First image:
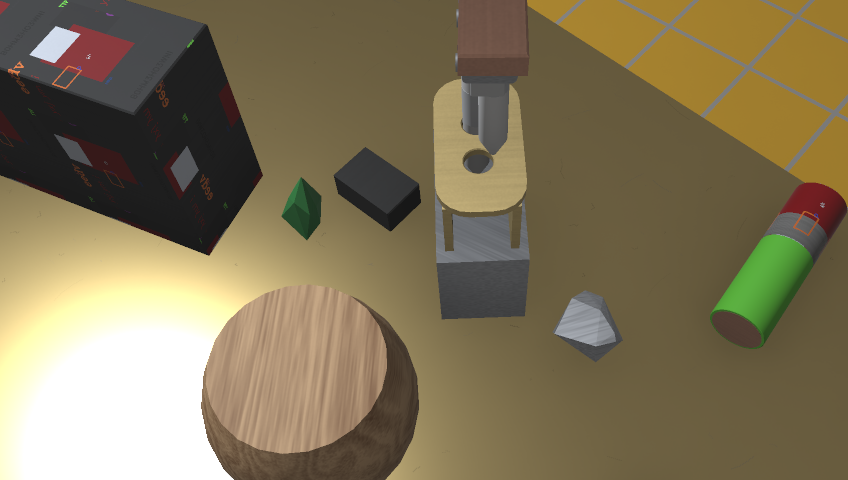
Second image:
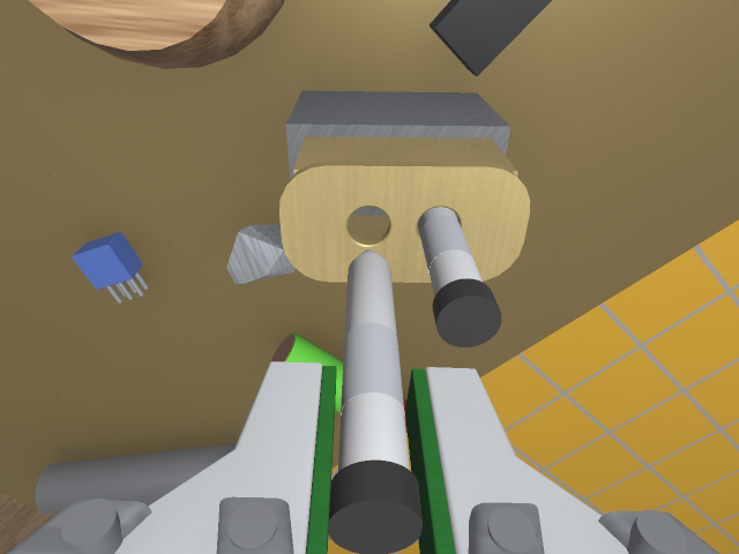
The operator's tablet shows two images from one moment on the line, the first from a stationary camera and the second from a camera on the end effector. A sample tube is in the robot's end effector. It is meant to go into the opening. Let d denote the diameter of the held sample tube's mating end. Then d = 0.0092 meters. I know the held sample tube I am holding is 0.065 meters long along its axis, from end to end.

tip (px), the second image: x=368, y=253
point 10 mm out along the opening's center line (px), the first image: x=478, y=141
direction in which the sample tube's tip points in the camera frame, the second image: [-0.01, -0.53, 0.85]
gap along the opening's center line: 4.2 mm
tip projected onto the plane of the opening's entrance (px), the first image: x=492, y=160
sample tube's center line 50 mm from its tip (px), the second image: x=372, y=426
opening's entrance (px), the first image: x=478, y=160
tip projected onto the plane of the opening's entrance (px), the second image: x=368, y=244
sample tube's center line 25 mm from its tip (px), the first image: x=493, y=101
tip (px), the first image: x=492, y=152
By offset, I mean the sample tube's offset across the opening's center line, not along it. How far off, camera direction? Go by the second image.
4.7 mm too far from the camera.
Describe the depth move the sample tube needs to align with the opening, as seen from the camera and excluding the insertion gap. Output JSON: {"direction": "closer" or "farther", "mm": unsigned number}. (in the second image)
{"direction": "closer", "mm": 4.7}
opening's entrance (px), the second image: x=368, y=226
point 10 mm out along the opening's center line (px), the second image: x=369, y=247
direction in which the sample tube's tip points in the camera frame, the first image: [0.06, 0.53, 0.85]
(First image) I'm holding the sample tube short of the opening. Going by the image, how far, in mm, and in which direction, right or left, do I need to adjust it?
4.7 mm, left
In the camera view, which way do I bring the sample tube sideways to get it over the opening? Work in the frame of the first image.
To the left
